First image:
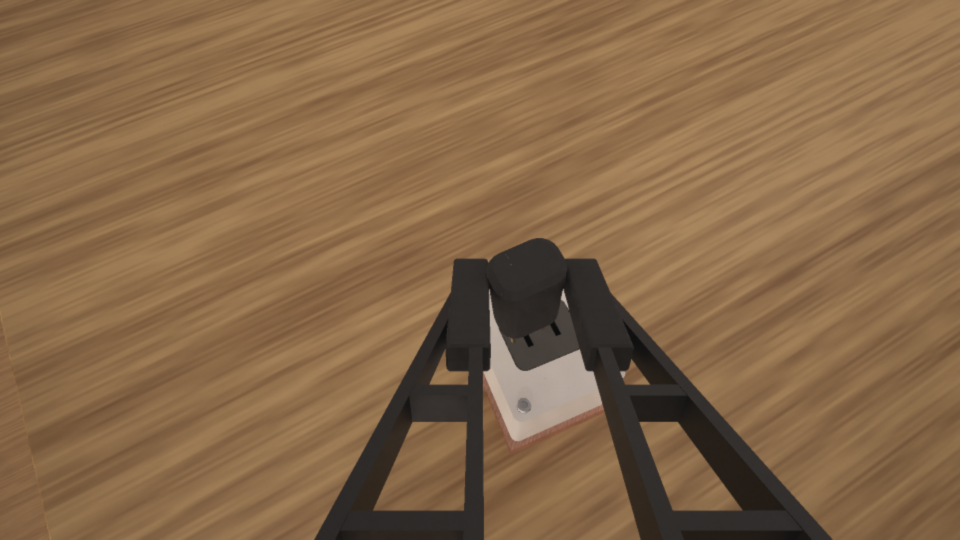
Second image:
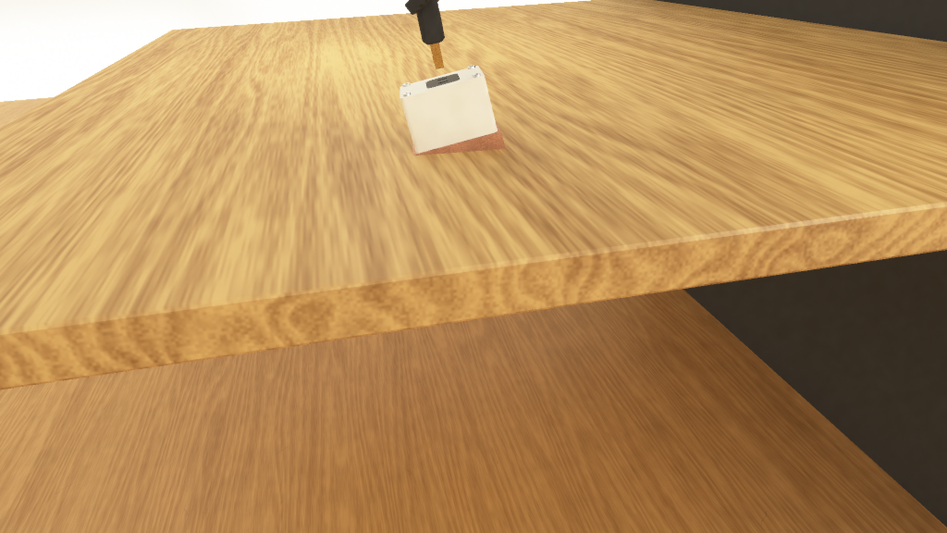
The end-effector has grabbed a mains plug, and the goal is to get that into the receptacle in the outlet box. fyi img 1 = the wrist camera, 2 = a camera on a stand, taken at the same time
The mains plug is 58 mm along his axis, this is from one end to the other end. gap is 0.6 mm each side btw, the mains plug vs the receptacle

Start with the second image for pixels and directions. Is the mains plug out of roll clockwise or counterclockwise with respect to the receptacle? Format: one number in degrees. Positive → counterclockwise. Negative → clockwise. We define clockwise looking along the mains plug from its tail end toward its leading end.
1

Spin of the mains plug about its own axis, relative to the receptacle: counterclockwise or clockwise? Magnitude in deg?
1 deg counterclockwise

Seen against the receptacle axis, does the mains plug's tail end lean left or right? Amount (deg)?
3 deg right

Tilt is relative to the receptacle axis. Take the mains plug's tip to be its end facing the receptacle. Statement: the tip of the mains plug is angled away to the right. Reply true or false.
false

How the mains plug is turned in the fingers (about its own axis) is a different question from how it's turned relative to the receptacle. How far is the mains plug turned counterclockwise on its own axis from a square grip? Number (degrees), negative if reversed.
24

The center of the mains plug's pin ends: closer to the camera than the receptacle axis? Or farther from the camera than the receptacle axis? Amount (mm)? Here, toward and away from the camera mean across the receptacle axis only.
8.1 mm closer

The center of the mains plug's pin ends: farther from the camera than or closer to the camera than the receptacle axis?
closer

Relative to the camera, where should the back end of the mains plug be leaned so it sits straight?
Away from the camera

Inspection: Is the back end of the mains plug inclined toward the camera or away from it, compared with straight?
The back end is inclined 4° toward the camera.
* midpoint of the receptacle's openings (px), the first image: (541, 333)
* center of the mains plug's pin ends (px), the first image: (525, 329)
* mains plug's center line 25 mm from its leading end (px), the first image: (525, 306)
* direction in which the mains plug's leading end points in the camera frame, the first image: [0.08, 0.43, 0.90]
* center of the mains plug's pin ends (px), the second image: (439, 66)
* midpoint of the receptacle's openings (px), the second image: (442, 80)
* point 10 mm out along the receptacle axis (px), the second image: (439, 67)
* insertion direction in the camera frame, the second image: [0.24, 0.87, 0.43]
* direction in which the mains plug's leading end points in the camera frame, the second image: [0.18, 0.85, 0.49]
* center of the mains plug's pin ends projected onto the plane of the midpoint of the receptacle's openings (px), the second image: (443, 82)
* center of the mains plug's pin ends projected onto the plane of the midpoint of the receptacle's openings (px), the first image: (523, 340)

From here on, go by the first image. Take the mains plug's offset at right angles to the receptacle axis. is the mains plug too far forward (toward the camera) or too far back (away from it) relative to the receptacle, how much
too far forward, 4.8 mm

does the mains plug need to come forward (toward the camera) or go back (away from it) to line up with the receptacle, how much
back, 4.8 mm
